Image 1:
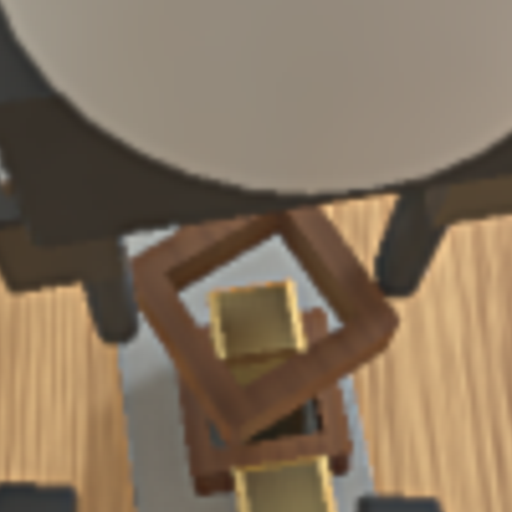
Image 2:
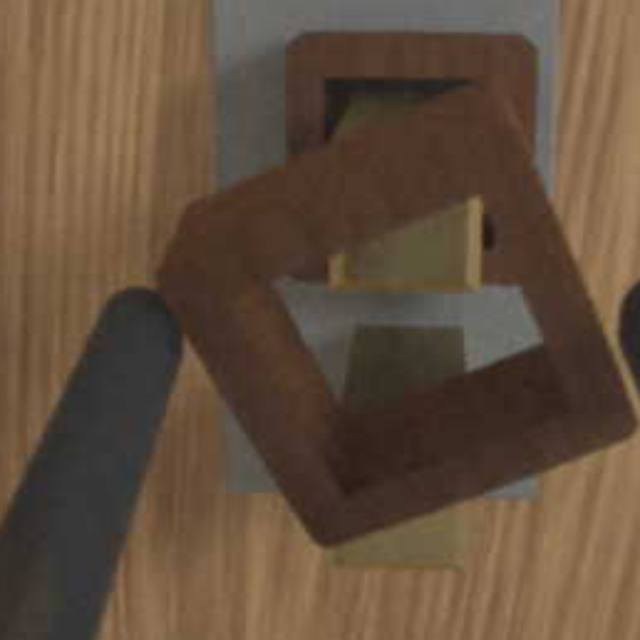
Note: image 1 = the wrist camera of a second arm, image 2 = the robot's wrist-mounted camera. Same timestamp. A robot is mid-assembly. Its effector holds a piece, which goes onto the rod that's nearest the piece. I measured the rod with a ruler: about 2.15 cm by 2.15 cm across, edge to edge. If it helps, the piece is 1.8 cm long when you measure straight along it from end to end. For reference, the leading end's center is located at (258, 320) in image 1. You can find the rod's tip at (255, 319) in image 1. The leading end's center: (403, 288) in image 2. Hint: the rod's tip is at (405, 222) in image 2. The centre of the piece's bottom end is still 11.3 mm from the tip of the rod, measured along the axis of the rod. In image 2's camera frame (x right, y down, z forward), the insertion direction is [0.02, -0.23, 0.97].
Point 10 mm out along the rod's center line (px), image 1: (254, 300)
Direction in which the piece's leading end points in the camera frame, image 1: [-0.04, 0.29, 0.96]
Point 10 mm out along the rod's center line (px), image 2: (403, 241)
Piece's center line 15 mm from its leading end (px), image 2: (405, 345)
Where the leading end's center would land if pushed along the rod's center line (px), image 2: (405, 263)
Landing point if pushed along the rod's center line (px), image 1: (260, 341)
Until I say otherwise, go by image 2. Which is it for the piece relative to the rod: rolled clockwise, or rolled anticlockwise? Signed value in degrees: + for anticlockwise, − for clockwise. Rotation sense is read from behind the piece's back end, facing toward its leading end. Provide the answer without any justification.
25
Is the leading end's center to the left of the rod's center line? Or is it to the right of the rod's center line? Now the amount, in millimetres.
Right, 0.5 mm
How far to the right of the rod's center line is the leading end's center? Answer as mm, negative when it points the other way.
0.5
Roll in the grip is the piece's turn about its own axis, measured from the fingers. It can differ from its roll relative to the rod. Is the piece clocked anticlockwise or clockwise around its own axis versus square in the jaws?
Anticlockwise
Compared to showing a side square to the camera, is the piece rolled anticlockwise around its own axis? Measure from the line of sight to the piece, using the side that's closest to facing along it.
Yes
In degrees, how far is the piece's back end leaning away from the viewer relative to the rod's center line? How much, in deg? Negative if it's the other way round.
9
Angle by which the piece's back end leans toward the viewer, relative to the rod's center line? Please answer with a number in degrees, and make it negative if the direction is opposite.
-9
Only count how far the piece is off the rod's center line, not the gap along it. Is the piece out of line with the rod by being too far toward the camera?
No
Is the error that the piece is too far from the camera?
Yes
